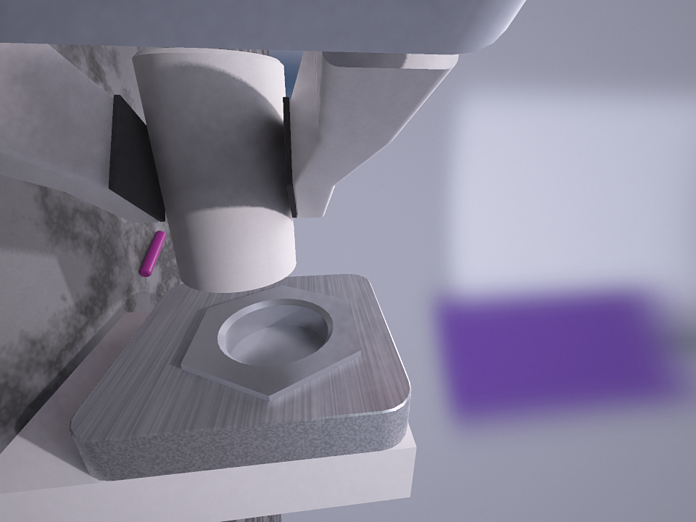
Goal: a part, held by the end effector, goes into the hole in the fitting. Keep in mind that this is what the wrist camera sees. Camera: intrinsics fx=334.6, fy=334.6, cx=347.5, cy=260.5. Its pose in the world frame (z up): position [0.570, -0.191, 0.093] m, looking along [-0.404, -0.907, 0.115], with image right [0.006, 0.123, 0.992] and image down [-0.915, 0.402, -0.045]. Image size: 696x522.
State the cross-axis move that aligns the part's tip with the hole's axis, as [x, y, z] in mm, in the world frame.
[0.0, -0.5, 10.2]
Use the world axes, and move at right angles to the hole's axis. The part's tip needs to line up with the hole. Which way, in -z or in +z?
+z
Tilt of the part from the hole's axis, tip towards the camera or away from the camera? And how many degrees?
0°
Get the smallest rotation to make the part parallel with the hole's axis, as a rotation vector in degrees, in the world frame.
[0, 0, 0]
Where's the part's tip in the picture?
(240, 266)
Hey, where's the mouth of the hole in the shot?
(277, 327)
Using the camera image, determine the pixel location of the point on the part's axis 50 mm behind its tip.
(218, 104)
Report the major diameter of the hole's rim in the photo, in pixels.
105 px
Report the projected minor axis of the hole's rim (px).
59 px
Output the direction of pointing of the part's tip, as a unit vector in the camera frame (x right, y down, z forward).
[-0.01, 0.91, 0.40]
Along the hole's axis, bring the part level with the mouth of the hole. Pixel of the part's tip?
(249, 329)
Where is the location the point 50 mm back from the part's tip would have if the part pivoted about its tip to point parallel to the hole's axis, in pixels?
(218, 104)
